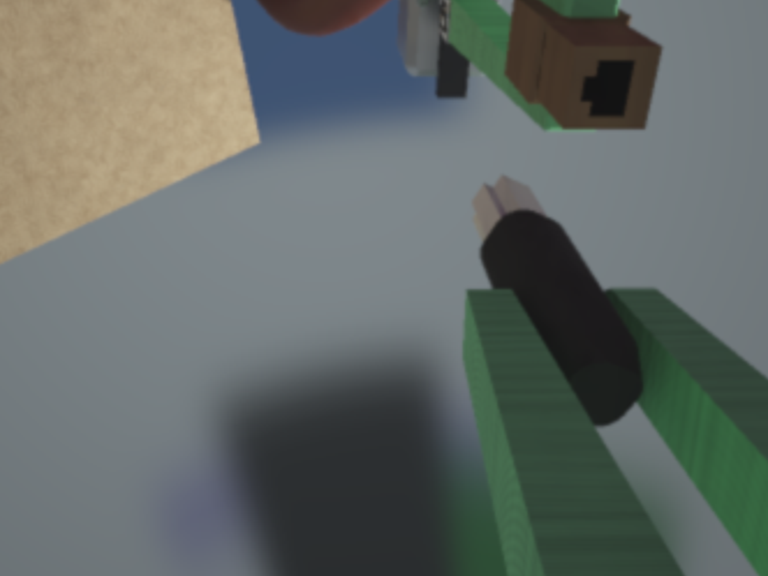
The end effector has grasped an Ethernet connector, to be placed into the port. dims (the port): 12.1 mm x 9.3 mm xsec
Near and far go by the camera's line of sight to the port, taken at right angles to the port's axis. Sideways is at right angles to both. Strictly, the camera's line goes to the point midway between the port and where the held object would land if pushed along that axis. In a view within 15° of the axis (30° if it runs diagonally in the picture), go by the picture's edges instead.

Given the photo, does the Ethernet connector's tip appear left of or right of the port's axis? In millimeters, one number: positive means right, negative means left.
-30.8
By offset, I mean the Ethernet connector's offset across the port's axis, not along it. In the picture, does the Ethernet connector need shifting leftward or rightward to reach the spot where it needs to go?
It needs shifting rightward.
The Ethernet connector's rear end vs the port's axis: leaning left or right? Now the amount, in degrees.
0°
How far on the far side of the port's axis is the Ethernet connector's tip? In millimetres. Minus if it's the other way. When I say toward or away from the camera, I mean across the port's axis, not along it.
6.2
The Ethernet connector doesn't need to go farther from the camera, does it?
No, it doesn't.
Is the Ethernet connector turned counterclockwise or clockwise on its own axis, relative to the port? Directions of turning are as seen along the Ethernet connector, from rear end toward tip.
Clockwise
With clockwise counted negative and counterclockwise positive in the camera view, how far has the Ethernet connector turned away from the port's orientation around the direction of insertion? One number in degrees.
-26°
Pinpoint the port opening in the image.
(611, 89)
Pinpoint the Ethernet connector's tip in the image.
(500, 202)
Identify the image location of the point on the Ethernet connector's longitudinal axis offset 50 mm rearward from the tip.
(598, 395)
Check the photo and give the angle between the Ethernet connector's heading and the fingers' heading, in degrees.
9°
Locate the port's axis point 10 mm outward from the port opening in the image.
(635, 109)
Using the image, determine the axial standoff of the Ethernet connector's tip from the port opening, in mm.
1.5 mm
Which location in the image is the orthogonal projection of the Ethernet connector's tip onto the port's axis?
(614, 91)
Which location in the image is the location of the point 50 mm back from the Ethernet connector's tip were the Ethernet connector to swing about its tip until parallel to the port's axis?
(598, 395)
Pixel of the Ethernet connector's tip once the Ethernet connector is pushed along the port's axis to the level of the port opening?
(498, 198)
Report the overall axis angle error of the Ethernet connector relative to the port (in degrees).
0°
